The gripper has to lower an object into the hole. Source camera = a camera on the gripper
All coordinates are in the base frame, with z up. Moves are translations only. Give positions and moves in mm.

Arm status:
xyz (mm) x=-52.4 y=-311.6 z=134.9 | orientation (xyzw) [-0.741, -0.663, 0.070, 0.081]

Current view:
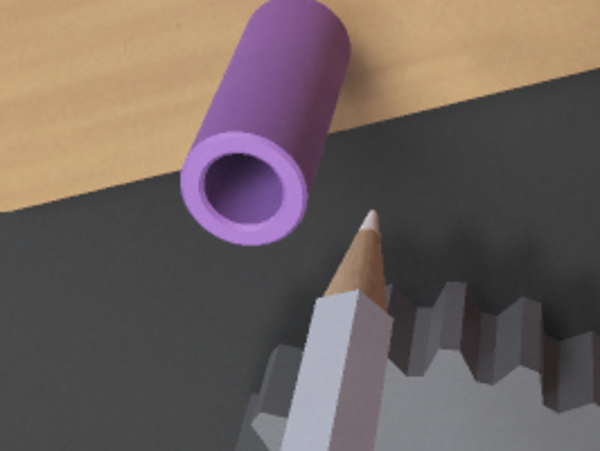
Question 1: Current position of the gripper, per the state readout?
x=-52.4 y=-311.6 z=134.9

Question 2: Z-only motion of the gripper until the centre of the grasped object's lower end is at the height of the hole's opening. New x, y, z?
x=-52.4 y=-311.6 z=133.5
